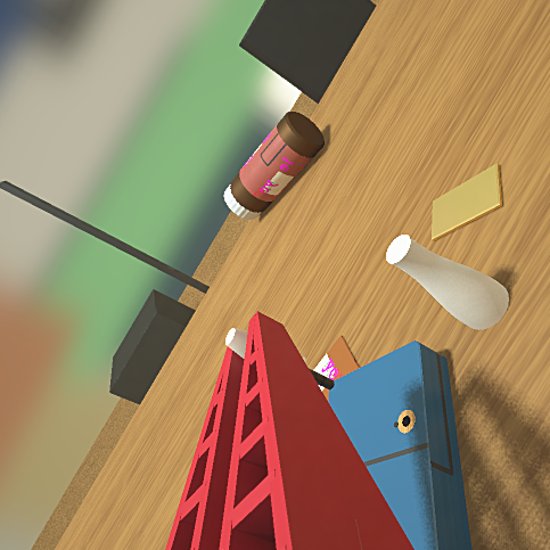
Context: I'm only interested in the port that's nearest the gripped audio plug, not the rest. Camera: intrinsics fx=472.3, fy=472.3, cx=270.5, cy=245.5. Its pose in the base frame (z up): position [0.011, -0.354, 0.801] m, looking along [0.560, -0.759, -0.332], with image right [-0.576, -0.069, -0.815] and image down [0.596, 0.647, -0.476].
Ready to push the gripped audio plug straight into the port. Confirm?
Yes. It's lined up and straight, so guide it straight in.
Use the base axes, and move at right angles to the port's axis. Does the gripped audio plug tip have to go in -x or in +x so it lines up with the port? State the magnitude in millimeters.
-x, 0.2 mm
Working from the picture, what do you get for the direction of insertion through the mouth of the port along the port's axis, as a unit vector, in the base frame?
[0.00, 0.00, -1.00]
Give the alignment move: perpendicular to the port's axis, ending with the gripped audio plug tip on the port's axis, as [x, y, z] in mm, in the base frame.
[-0.2, -0.1, 0.0]
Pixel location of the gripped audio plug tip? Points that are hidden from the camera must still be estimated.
(332, 385)
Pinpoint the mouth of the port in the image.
(406, 421)
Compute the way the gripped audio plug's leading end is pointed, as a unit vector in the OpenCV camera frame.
[0.82, 0.47, 0.33]
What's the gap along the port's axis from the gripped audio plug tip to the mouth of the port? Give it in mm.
34.1 mm
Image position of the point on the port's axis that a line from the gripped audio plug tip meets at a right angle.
(332, 385)
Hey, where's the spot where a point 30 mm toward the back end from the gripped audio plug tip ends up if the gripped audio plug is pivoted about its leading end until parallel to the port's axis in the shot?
(257, 348)
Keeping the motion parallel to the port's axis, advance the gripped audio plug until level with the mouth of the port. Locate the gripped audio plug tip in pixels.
(406, 421)
